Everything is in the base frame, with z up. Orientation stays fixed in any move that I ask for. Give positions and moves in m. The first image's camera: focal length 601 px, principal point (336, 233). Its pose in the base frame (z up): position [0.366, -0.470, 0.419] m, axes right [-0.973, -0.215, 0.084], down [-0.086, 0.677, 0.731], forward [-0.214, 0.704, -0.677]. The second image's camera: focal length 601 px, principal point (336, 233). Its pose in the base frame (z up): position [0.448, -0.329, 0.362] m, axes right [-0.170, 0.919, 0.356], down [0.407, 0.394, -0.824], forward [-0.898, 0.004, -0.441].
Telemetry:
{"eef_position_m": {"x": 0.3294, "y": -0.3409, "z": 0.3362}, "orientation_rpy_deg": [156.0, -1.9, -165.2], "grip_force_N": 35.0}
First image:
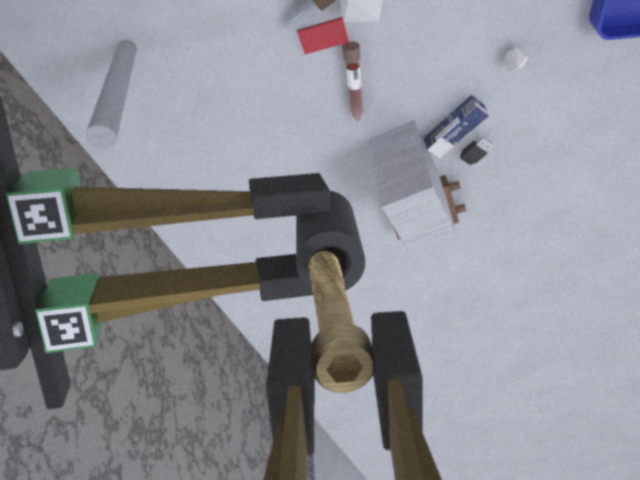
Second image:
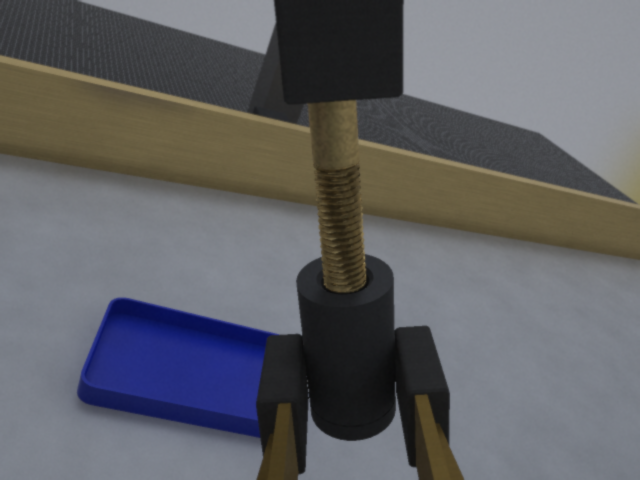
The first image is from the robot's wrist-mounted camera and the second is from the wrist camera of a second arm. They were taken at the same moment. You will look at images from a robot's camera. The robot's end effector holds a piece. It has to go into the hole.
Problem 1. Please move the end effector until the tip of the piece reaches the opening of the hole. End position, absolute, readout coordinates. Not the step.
{"x": 0.3270, "y": -0.3413, "z": 0.3359}
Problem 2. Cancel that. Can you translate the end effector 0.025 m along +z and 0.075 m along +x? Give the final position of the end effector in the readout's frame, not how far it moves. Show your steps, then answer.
Now at {"x": 0.3294, "y": -0.3409, "z": 0.3362}
Move by {"x": 0.0750, "y": 0.0000, "z": 0.0250}
x: 0.3294 + 0.0750 = 0.4044
y: -0.3409 + 0.0000 = -0.3409
z: 0.3362 + 0.0250 = 0.3612
=> {"x": 0.4044, "y": -0.3409, "z": 0.3612}
